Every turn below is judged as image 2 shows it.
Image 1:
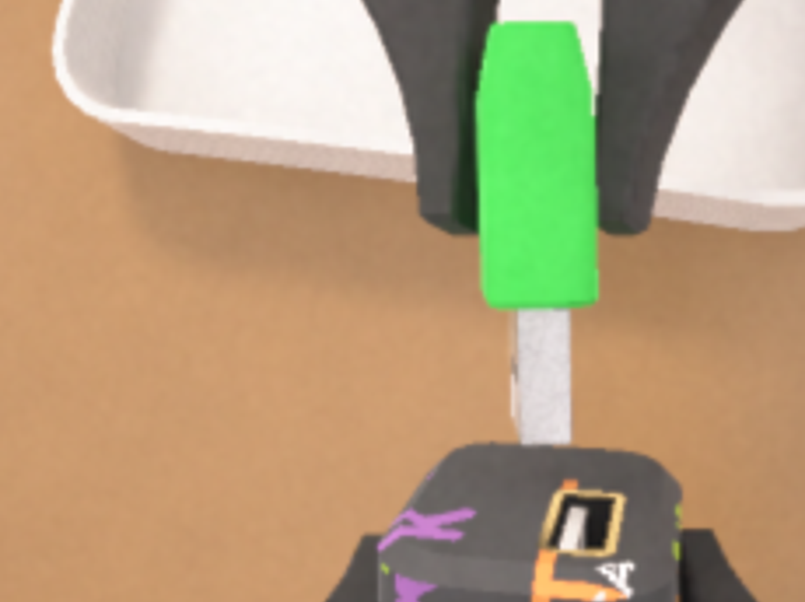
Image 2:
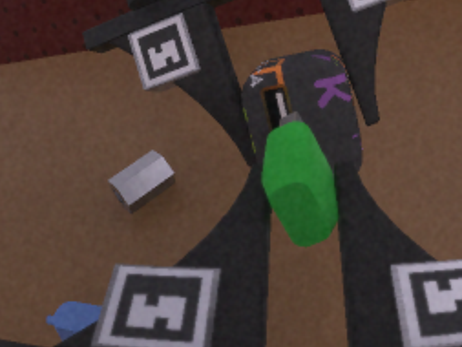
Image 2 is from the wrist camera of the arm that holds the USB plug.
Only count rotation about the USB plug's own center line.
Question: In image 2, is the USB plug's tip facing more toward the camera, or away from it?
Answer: Away
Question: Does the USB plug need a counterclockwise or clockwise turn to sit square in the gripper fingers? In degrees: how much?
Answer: 25 deg clockwise
